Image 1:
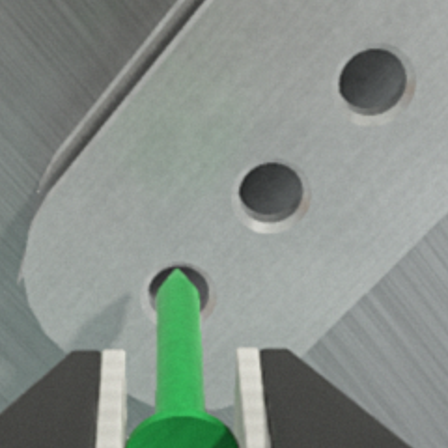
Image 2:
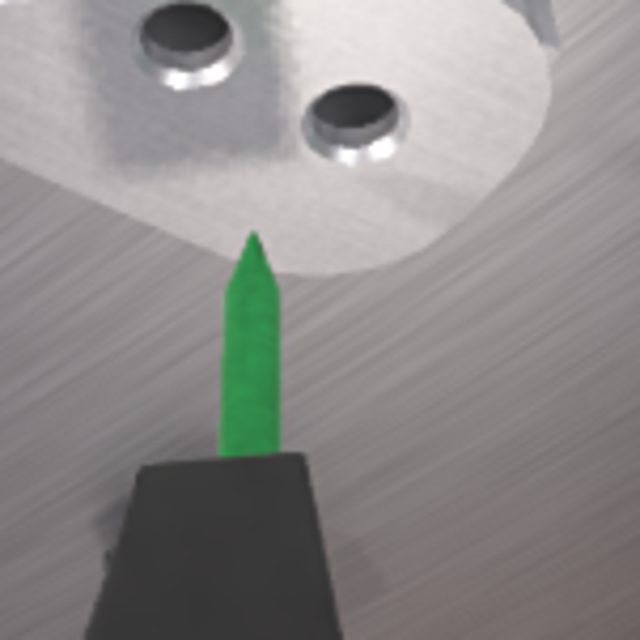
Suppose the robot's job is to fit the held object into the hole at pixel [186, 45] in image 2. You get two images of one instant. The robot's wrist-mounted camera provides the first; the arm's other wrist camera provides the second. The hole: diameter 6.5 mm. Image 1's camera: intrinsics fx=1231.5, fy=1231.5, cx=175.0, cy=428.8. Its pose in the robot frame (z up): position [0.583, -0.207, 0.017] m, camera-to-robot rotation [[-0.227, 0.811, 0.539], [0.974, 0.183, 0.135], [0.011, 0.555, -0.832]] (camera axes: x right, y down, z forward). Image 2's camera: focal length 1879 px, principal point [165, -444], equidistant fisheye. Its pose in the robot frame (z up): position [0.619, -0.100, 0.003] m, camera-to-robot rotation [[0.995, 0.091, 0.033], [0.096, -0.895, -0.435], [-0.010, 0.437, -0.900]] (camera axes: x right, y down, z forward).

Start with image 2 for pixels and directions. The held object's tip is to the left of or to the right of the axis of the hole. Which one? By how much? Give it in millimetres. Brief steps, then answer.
Tip at [253, 234], hole at [186, 45]
Gap along the axis ≈ 9.7 mm
Pushed straight in, it lands at [250, 137]
Its miss has a component of 61.6 px right
Scale that way ≈ 14.13 px/mm
Offset = 61.6 / 14.13 = 4.4 mm
Answer: right, 4.4 mm
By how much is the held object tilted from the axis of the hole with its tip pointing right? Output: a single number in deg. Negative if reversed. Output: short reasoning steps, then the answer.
Tip at [253, 234]
10 mm back along its center line: [251, 345]
If it were straight, that would be at [257, 344]
The difference has a component of 5.7 px left
At about 15.55 px/mm, that's 5.7 / 15.55 = 0.4 mm
Its rear end leans asin(0.4 / 10) = 2° that way, so its tip points right
Answer: +2
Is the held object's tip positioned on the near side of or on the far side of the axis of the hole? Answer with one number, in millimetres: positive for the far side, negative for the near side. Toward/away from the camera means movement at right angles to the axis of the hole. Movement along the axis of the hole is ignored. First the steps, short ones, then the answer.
Image 2: tip at [253, 234], hole at [186, 45]
Image 1: tip at [176, 271], hole at [271, 196]
Let g be the gap along the axis, d the offset away from image 2's camera, and s the offset to the right in image 2
s ≈ 4.4 mm
In image 2 it looks 13.1 mm out along the axis: 0.65 g + 0.76 d - 0.02 s = 13.1
In image 1 it looks -10.0 mm across the axis (right is positive): -0.95 d - 0.31 s = -10.0
Solving: g = 9.7 mm, d = 9.1 mm
Answer: +9.1
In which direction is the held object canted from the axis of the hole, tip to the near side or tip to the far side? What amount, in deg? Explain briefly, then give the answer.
Tip at [253, 234]
10 mm back along its center line: [251, 345]
If it were straight, that would be at [257, 344]
The difference has a component of 0.5 px to the far side
At about 9.82 px/mm, that's 0.5 / 9.82 = 0.1 mm
Its rear end leans asin(0.1 / 10) = 1° that way, so its tip points to the near side
Answer: near side, 1°
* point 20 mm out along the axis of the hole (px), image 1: [289, 289]
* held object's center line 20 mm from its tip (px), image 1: [179, 375]
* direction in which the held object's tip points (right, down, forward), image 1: [-0.01, -0.52, 0.85]
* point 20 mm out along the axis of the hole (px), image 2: [186, 255]
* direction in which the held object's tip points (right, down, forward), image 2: [0.05, -0.44, 0.90]
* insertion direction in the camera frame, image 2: [0.01, -0.44, 0.90]
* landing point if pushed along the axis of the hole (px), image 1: [175, 228]
